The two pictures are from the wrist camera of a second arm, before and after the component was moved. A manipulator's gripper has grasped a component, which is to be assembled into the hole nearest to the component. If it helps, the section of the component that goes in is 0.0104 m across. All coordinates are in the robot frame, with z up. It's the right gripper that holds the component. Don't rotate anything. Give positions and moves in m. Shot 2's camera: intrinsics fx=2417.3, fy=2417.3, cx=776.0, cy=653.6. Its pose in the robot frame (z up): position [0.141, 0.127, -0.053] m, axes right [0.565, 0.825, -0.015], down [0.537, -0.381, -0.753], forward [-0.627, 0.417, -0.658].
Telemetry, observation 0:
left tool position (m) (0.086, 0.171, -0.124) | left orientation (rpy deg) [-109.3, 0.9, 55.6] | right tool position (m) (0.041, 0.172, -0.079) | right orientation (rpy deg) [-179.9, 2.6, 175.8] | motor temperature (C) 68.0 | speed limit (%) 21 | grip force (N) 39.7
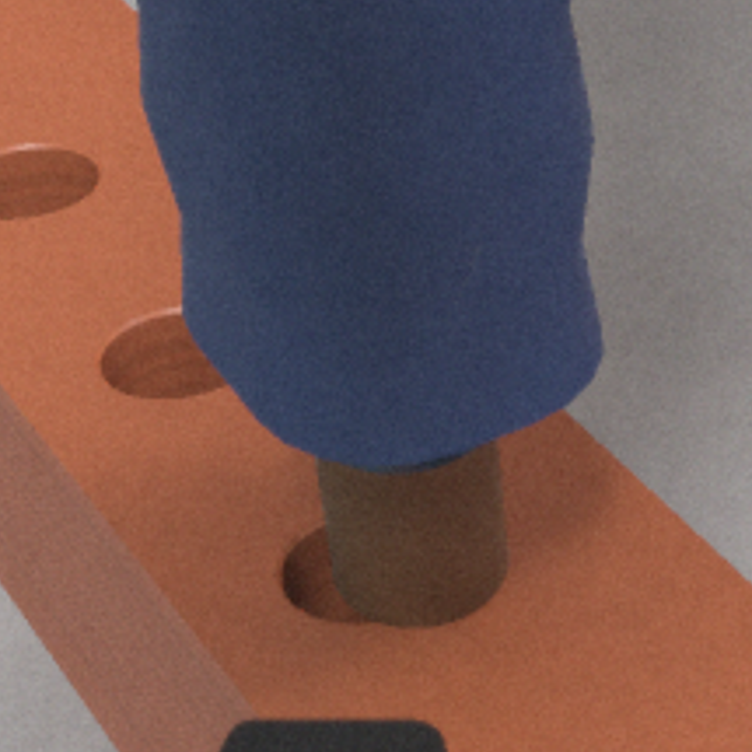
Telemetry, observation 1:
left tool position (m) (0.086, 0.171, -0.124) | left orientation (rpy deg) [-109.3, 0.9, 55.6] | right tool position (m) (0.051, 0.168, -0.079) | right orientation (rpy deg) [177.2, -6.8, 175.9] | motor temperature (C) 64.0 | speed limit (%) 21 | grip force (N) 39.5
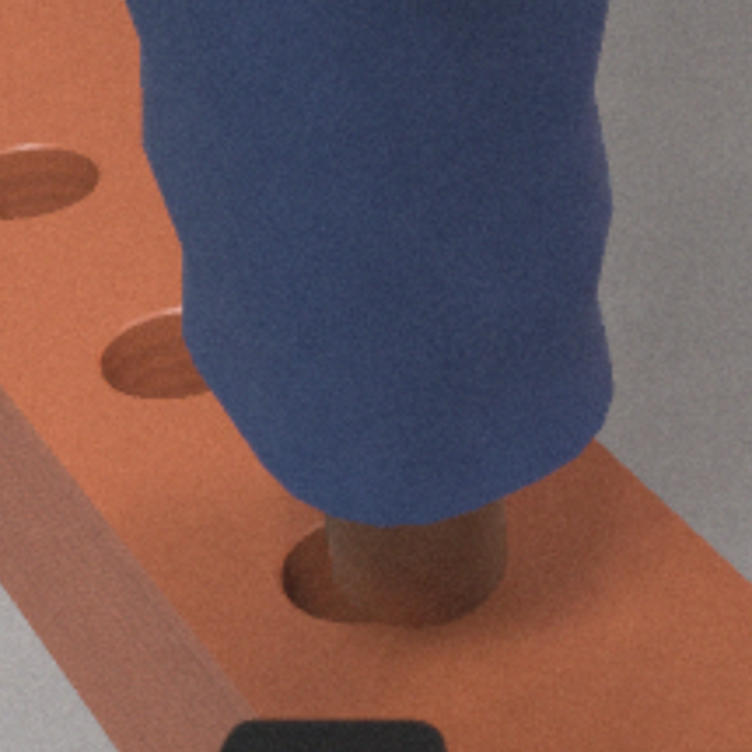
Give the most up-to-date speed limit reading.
21%
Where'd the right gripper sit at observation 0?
(0.041, 0.172, -0.079)
